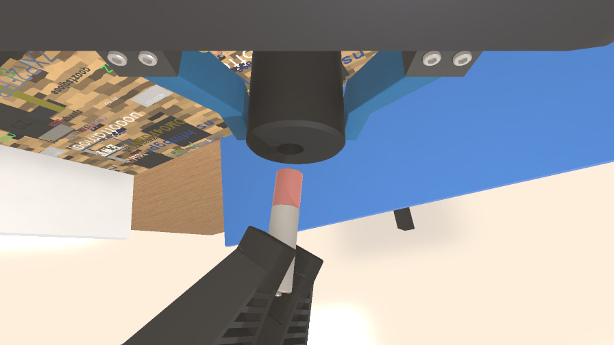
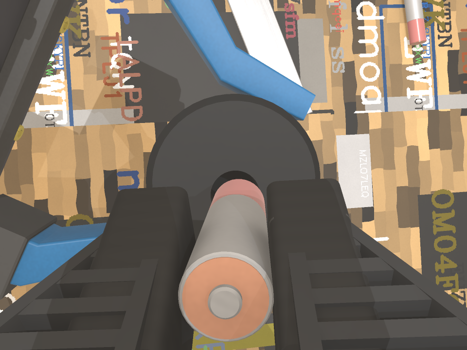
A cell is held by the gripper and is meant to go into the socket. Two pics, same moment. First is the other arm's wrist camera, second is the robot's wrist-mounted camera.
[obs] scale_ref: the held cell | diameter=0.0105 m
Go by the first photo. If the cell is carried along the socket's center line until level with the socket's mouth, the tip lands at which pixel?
(290, 149)

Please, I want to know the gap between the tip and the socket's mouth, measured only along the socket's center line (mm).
10.4 mm

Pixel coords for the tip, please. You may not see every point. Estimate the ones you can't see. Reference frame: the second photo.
(238, 203)

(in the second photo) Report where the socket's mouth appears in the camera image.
(235, 195)

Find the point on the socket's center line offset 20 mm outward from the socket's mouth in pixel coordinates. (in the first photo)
(289, 196)

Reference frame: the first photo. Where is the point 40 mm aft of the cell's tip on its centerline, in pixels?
(277, 279)

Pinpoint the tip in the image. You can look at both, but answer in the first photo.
(289, 173)

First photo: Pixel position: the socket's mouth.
(290, 149)

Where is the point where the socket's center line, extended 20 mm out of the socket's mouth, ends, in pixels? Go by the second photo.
(243, 214)

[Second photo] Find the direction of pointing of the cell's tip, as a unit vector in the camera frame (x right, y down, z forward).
[0.04, -0.17, 0.98]

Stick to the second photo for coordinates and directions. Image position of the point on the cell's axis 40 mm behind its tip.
(227, 284)

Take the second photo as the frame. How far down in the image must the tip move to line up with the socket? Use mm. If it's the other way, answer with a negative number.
0.0

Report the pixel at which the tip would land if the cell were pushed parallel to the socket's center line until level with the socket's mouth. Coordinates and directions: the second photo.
(235, 194)

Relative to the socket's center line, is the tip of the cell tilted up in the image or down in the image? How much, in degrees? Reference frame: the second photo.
up, 2 deg

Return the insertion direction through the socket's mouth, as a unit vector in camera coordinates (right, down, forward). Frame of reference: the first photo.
[0.00, -0.94, 0.33]

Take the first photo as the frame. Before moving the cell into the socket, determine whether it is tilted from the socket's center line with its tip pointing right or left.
right

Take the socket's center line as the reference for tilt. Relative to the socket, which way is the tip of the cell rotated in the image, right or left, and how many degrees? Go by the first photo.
Right, 5 degrees
